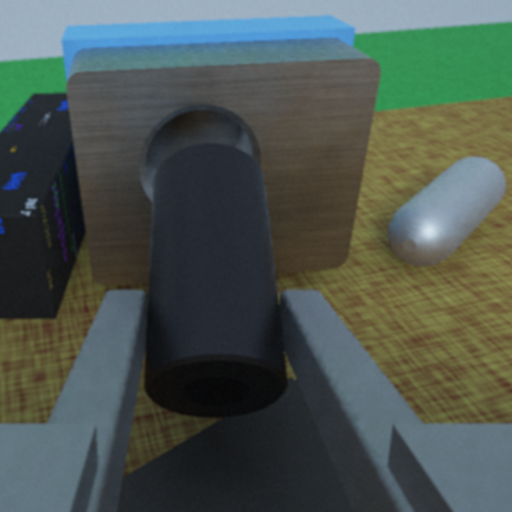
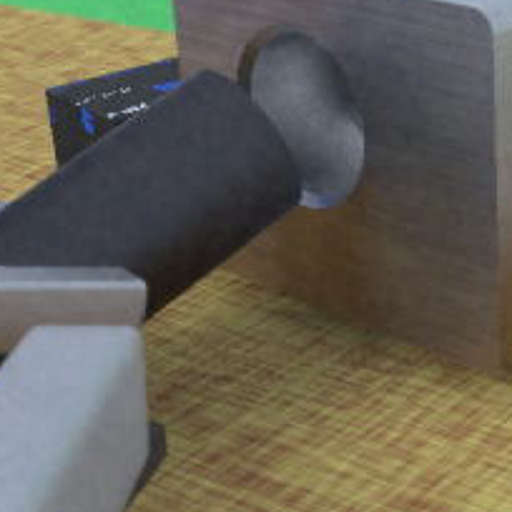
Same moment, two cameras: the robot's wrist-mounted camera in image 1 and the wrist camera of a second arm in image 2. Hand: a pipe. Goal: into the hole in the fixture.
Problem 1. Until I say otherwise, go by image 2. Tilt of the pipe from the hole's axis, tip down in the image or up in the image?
up
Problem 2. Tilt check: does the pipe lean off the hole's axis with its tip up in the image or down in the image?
up
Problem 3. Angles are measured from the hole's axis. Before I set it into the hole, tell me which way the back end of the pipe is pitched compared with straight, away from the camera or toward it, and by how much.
Away from the camera by 14°
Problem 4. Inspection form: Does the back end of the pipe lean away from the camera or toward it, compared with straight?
The back end leans 14° away from the camera.
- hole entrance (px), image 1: (200, 166)
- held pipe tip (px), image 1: (208, 187)
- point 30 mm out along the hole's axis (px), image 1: (215, 212)
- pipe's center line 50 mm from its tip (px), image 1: (213, 343)
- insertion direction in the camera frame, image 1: [-0.11, -0.57, 0.81]
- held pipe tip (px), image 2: (246, 140)
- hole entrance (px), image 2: (298, 118)
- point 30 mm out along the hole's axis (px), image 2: (175, 160)
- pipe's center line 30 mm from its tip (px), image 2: (121, 231)
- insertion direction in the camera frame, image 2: [0.69, -0.35, 0.63]
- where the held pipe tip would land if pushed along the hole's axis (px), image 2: (300, 121)
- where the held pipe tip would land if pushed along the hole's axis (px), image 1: (202, 168)
